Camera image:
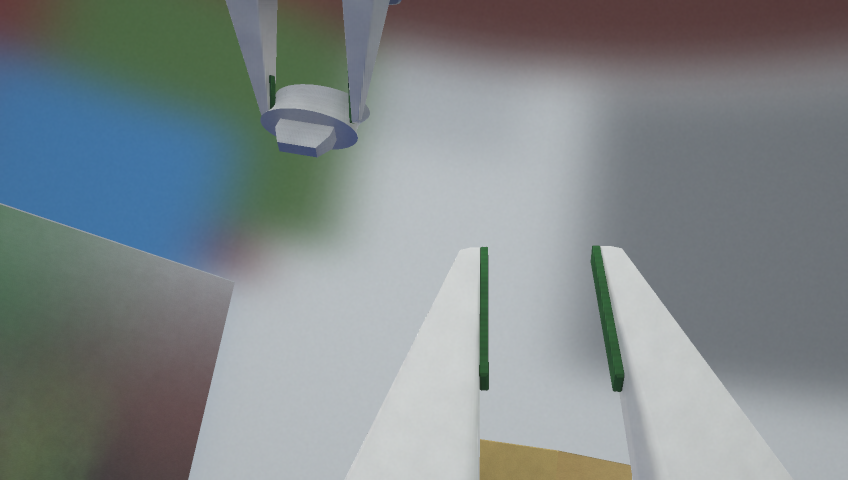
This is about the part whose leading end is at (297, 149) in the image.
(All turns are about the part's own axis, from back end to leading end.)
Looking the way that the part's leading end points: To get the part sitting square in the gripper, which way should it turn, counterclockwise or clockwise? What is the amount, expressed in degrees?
Clockwise, 16.1 deg
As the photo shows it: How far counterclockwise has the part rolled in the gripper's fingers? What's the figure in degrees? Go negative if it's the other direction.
-16.1
